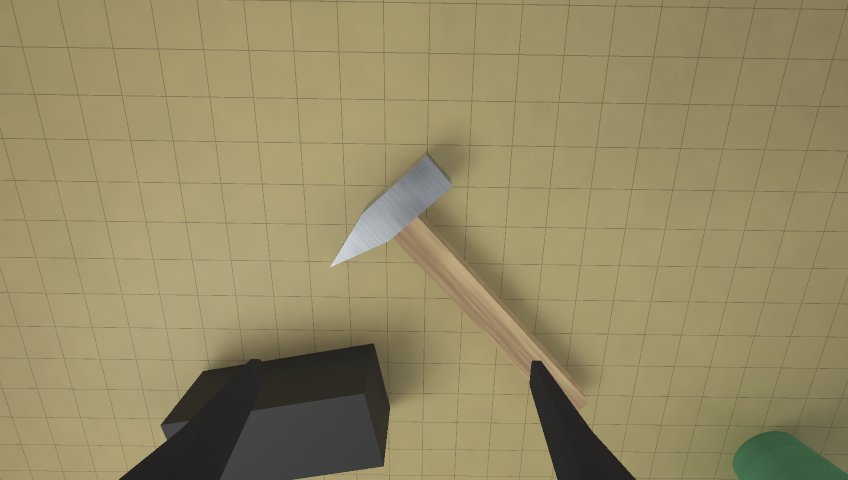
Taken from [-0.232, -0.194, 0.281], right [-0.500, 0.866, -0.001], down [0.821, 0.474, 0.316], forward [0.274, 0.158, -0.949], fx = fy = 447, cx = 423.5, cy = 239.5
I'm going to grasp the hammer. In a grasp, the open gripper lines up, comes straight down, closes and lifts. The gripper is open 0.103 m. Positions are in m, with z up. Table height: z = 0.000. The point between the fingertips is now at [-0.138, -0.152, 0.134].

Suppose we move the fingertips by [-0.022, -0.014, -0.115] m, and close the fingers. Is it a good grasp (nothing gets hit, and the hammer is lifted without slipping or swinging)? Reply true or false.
true

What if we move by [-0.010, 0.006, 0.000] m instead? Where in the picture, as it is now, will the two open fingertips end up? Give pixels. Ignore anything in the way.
[287, 358] and [558, 360]

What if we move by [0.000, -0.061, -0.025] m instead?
[148, 272] and [396, 273]

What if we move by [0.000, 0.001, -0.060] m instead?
[304, 302] and [506, 303]

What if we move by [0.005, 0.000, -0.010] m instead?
[265, 364] and [518, 366]

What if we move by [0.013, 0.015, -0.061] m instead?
[319, 332] and [514, 334]

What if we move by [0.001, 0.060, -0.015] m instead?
[399, 410] and [635, 411]

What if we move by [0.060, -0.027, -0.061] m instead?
[209, 364] and [400, 366]
